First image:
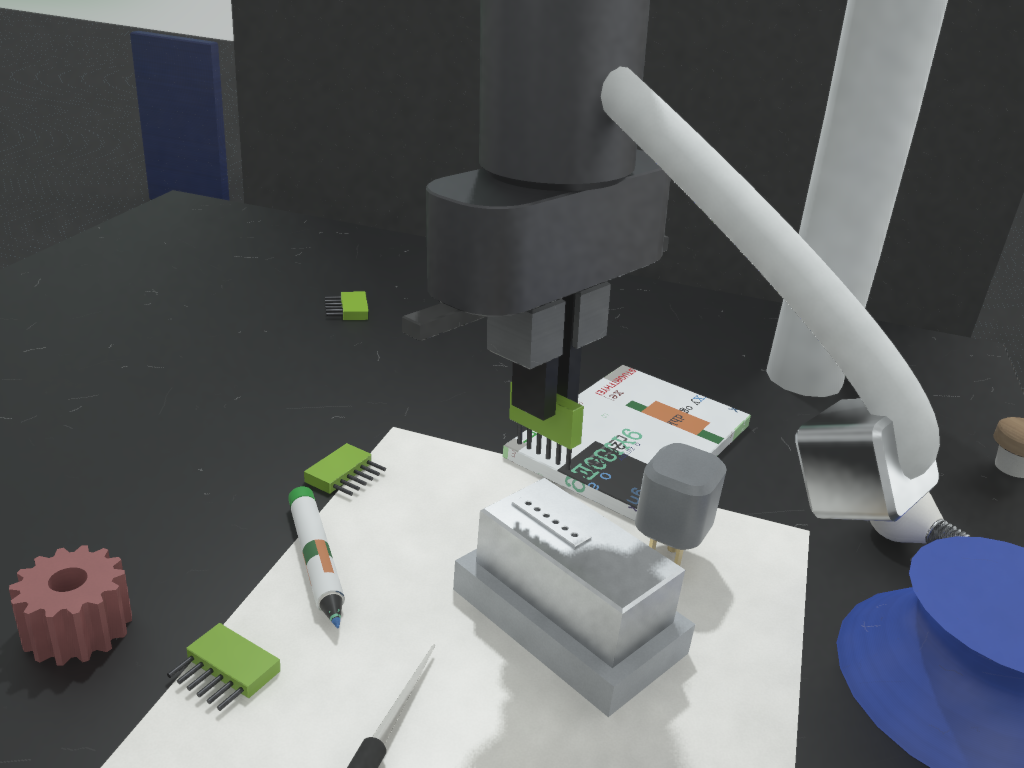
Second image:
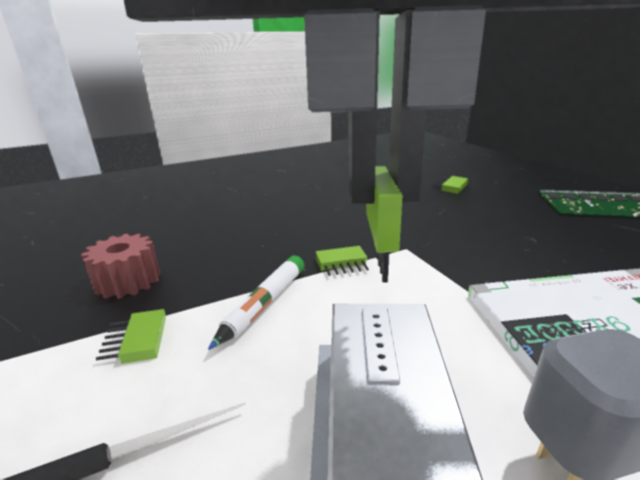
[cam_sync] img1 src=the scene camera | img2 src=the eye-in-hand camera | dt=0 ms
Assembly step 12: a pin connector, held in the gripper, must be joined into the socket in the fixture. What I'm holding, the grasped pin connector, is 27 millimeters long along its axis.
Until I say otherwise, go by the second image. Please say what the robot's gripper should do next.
Swing the pin connector's tail end 3 degrees nearer to the camera, pivoting on its lower end. Shift the pin connector 1.4 mm to the right and 7.3 mm nearer to the camera. Then push it straight in.
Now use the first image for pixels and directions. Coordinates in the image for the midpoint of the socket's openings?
(550, 518)
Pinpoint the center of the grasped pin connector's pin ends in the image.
(543, 455)
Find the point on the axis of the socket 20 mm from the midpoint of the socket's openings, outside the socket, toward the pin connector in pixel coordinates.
(556, 477)
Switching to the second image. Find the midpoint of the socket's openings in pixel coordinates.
(379, 339)
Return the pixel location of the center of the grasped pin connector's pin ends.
(379, 261)
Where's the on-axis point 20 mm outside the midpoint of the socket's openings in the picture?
(382, 290)
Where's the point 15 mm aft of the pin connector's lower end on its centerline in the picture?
(381, 218)
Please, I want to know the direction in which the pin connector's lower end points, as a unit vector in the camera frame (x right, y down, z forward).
[0.03, 0.91, 0.42]
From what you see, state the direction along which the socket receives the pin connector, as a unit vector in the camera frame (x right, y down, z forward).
[0.01, 0.88, 0.47]
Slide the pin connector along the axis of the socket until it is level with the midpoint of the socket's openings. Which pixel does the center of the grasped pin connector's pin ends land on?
(375, 325)
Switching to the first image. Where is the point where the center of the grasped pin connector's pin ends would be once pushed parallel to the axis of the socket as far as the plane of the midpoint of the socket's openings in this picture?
(536, 509)
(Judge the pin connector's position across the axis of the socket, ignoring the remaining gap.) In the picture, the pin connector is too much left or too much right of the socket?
Too much left
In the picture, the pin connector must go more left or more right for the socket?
More right
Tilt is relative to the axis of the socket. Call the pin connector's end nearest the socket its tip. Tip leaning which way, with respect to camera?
Toward the camera.
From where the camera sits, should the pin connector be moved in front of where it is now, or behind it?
in front
